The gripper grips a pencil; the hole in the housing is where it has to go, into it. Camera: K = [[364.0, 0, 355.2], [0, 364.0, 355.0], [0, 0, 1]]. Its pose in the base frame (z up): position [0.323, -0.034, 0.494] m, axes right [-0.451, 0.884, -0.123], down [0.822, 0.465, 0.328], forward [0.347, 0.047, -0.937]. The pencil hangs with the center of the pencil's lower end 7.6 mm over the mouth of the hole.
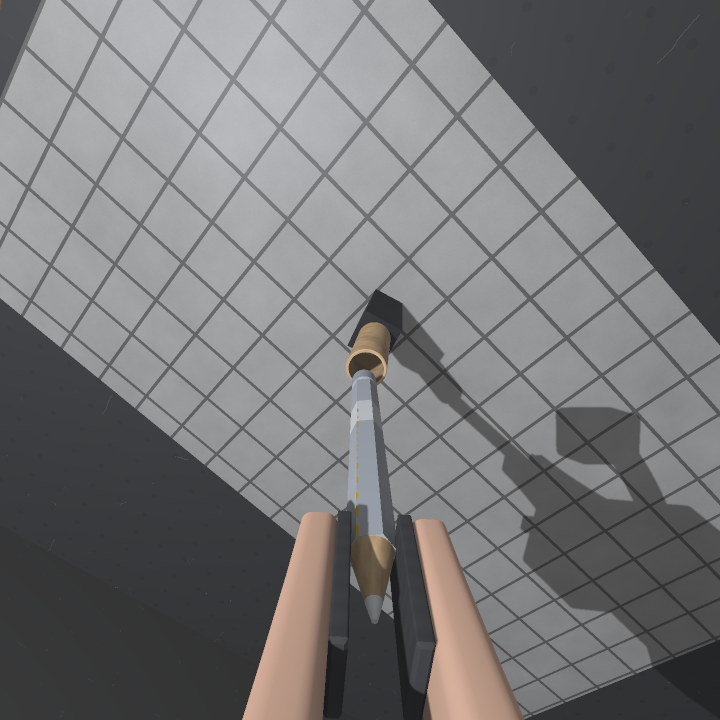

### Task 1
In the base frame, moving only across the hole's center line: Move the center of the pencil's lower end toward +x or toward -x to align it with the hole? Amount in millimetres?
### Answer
-x, 1.4 mm

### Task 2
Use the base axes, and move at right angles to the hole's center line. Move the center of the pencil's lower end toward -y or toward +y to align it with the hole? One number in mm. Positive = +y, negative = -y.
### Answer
-0.6

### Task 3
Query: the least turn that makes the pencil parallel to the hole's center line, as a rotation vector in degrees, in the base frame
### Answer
[5, 5, 0]

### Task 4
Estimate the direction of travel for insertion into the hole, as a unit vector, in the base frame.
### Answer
[0.00, 0.00, -1.00]

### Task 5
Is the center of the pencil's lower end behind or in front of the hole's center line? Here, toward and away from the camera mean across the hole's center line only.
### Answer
behind

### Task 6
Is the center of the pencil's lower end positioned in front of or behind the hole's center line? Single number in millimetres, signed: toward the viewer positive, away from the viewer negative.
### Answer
-1.5

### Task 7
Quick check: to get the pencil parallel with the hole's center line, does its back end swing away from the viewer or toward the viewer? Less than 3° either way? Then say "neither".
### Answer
away

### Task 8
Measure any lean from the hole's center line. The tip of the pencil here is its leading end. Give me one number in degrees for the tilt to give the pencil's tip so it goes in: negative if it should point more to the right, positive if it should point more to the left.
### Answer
-6°

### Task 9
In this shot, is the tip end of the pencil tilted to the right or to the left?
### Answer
It's tilted to the left.
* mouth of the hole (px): [366, 369]
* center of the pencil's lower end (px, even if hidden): [364, 379]
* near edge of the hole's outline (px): [370, 352]
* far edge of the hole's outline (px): [362, 384]
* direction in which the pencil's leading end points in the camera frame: [0.01, -0.29, 0.96]
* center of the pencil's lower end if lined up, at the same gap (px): [364, 376]
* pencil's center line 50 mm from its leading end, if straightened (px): [344, 455]
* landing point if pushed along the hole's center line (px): [365, 372]
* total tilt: 7°
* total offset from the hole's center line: 1.6 mm
